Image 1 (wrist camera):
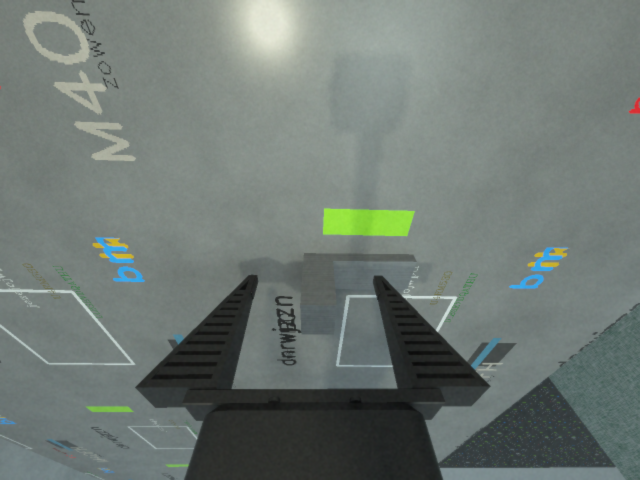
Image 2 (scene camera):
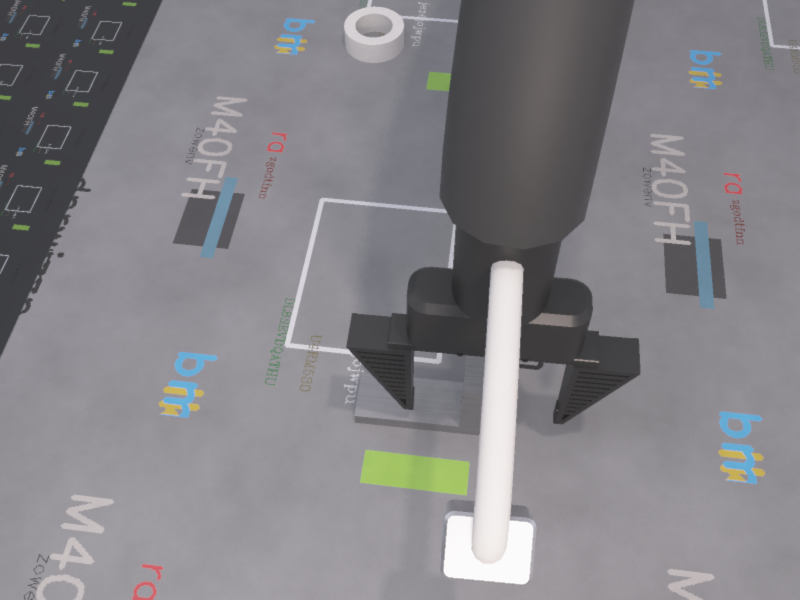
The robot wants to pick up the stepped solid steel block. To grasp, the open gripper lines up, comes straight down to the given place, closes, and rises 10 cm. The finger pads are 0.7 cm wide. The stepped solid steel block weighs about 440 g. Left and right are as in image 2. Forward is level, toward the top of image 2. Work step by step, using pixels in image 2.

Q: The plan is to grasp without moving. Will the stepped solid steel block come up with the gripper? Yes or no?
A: Open fingertips: [413, 405] and [552, 418]
Their height above the table: 2.5 cm
Way in: clear.
The fingers overlap it by 2.7 cm from their tips.
Width at the pads: 2.2 cm
Once gripped, the pads press on it head-on.
Weight: about 440 g
Center of mass: [456, 396], 2.1 cm horizontally from the middle of where it's gripped
The pads can hold that.
Answer: Yes
